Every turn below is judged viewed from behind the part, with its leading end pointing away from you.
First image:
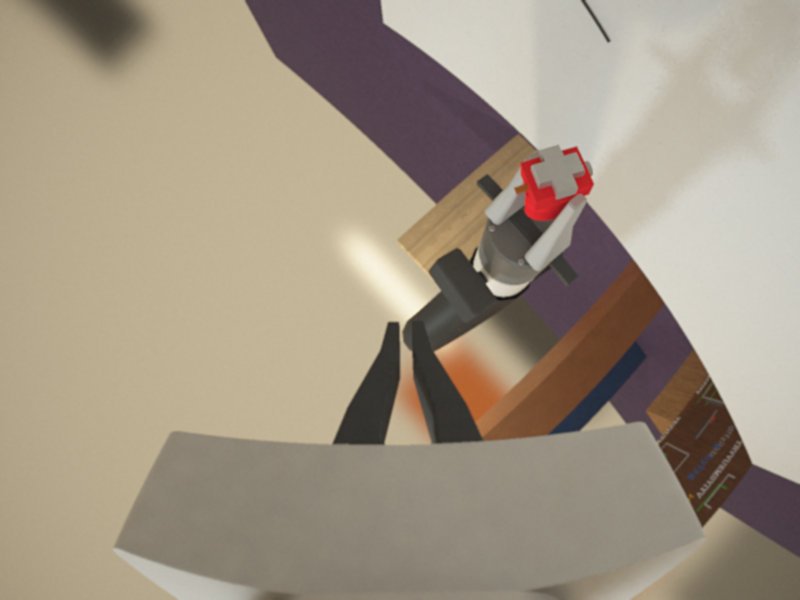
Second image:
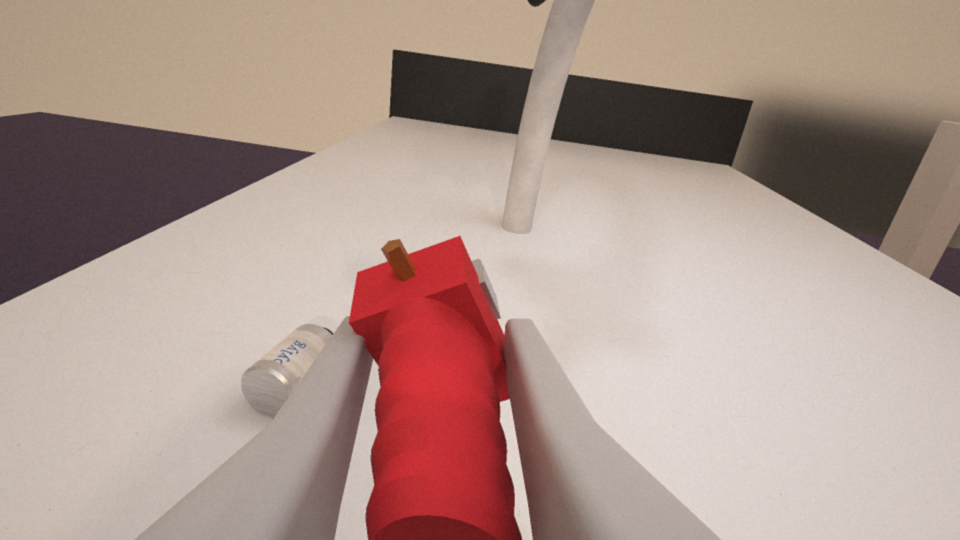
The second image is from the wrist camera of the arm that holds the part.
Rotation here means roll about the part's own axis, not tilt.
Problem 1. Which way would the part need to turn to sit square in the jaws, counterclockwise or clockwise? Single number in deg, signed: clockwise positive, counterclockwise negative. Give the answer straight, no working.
23
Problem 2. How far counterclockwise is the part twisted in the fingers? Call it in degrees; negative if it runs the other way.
23
